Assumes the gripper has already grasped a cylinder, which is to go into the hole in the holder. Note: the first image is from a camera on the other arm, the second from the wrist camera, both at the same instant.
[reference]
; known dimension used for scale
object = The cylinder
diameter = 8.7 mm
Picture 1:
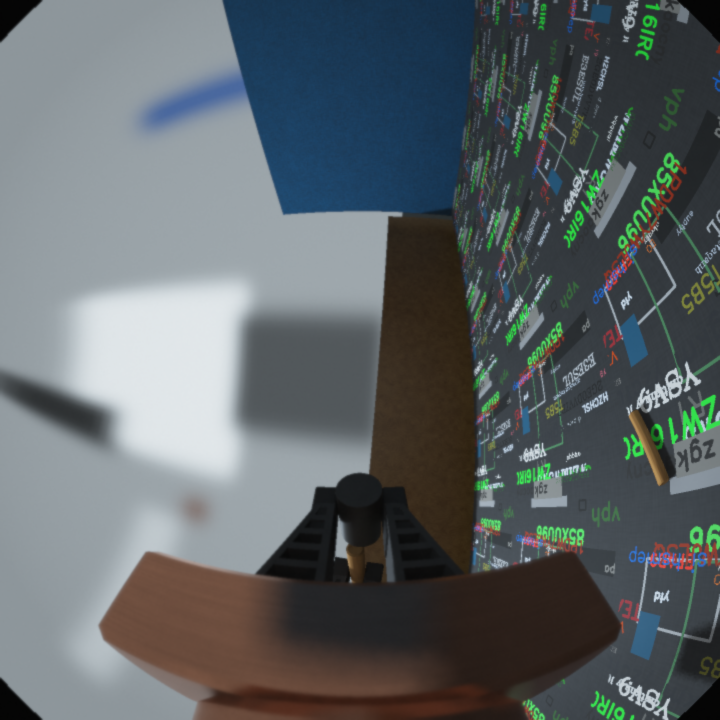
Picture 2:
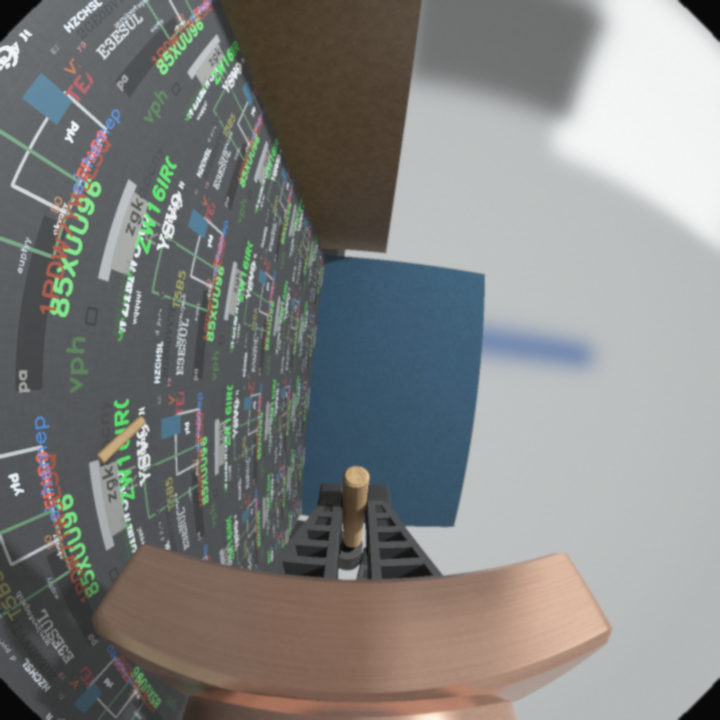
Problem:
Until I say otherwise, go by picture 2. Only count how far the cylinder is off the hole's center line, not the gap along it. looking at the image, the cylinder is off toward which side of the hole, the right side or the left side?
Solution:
the right side

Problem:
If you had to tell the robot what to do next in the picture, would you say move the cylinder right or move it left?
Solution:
I'd say move it left.

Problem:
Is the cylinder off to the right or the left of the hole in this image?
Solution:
The right

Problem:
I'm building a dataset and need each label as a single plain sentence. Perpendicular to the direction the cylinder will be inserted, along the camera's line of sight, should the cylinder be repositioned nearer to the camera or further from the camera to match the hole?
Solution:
It should be repositioned further from the camera.

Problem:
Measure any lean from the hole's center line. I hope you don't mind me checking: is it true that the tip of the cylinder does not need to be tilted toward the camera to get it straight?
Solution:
Yes

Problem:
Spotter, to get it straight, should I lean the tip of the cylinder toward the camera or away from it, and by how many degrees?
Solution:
Away from the camera, 4°

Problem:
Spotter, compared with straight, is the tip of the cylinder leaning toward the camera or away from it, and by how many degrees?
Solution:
Toward the camera, 4°
